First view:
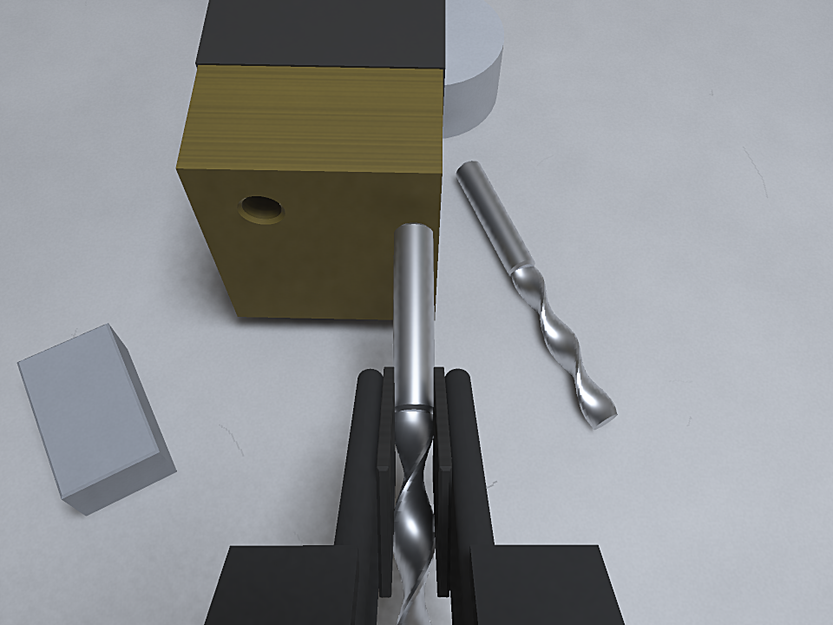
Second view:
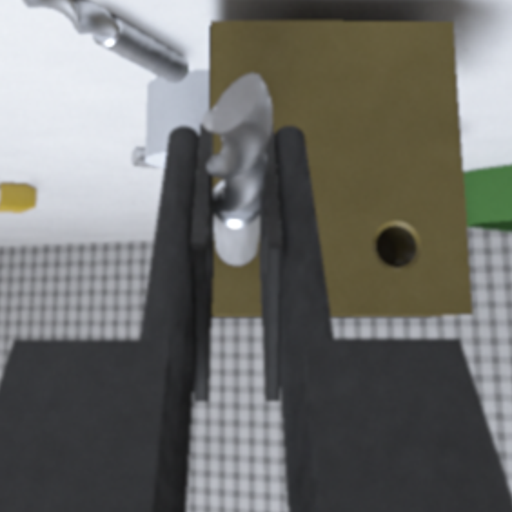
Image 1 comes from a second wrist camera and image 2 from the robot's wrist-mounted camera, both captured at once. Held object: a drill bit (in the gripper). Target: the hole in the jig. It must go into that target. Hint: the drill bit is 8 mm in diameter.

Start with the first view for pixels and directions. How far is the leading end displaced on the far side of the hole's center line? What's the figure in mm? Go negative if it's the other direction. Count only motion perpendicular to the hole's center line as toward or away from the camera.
-4.5

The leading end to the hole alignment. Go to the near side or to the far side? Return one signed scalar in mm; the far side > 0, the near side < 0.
4.5

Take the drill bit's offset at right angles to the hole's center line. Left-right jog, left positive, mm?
31.6 mm

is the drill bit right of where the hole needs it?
yes

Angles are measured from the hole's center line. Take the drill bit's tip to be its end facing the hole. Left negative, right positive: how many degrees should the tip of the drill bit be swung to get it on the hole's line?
2°

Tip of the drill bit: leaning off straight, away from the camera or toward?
Toward

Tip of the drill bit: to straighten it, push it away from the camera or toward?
Away
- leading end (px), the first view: [413, 230]
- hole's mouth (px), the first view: [261, 210]
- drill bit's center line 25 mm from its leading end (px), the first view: [413, 344]
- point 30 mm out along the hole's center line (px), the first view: [242, 339]
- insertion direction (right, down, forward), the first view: [0.02, -0.88, 0.48]
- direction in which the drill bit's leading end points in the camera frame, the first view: [0.00, -0.92, 0.39]
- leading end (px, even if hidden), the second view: [237, 244]
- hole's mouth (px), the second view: [396, 246]
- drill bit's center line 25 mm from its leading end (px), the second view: [237, 218]
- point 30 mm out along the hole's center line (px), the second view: [430, 232]
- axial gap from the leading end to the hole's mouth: 4.3 mm
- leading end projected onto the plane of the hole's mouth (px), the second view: [236, 246]
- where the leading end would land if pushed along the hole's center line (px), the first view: [414, 213]

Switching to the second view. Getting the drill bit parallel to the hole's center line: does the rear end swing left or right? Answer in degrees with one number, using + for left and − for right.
-1

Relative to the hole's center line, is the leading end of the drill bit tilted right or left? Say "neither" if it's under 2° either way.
neither
